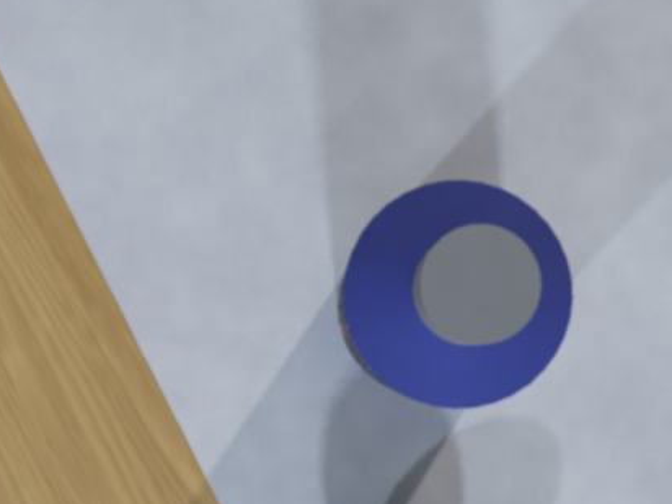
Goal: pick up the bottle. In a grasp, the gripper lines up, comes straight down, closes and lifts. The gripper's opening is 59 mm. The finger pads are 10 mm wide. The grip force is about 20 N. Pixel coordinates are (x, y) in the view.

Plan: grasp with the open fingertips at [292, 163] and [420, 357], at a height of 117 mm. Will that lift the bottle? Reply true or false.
false
